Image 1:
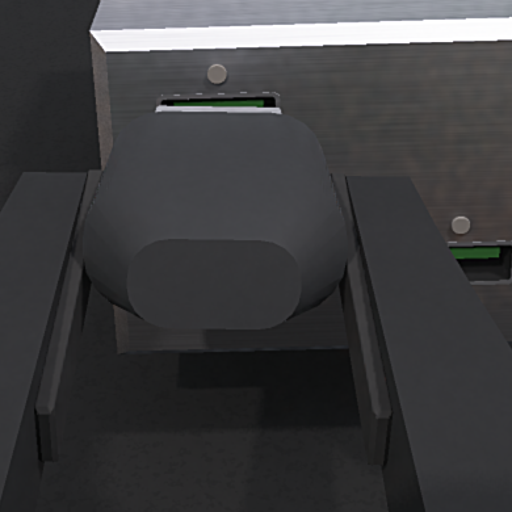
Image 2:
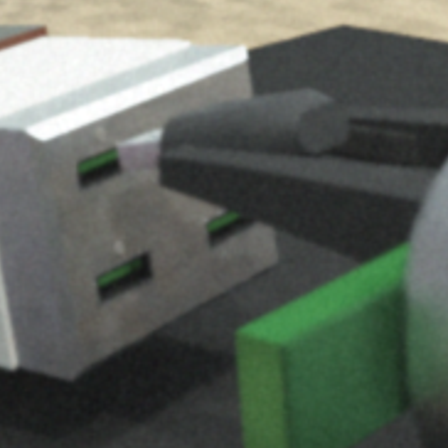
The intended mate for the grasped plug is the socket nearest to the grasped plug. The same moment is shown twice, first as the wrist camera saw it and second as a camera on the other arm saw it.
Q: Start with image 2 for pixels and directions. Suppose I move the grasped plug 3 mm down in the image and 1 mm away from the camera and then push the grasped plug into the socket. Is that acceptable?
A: No. Swing the grasped plug's tail end 9 degrees down in the image and 3 degrees away from the camera, pivoting on its tip. Roll it 3 degrees counterclockwise, as seen from its tail end. Then make that move, and push it straight in.
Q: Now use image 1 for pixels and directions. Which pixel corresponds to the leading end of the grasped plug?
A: x=218, y=128
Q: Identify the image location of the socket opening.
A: x=218, y=118
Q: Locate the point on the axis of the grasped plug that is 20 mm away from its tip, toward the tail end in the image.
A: x=216, y=197
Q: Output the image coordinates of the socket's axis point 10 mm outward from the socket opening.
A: x=217, y=160
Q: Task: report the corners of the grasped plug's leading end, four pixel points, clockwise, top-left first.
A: x=156, y=105, x=280, y=107, x=279, y=151, x=156, y=149
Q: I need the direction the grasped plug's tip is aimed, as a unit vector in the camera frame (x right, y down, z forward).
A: [0.00, -0.22, 0.97]
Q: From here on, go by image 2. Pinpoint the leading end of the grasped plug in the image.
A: x=145, y=149
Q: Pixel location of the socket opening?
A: x=105, y=165
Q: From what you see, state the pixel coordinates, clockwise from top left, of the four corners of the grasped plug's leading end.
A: x=115, y=145, x=168, y=126, x=175, y=154, x=122, y=173
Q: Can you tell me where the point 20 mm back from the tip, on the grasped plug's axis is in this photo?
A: x=238, y=137
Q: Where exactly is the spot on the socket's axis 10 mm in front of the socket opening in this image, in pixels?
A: x=149, y=170
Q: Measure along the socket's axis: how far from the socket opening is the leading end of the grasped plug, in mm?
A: 10 mm
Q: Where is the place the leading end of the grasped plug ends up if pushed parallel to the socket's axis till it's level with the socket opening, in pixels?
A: x=102, y=145
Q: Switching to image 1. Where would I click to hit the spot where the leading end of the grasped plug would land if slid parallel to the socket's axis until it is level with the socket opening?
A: x=218, y=89
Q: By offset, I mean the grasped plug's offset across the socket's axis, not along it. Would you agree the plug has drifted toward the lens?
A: Yes
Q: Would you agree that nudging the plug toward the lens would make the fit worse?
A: Yes
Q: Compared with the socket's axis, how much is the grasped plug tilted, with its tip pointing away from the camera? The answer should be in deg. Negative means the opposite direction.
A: 9
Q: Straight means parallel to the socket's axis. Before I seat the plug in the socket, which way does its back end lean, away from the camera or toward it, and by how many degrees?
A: Toward the camera, by 9 degrees.
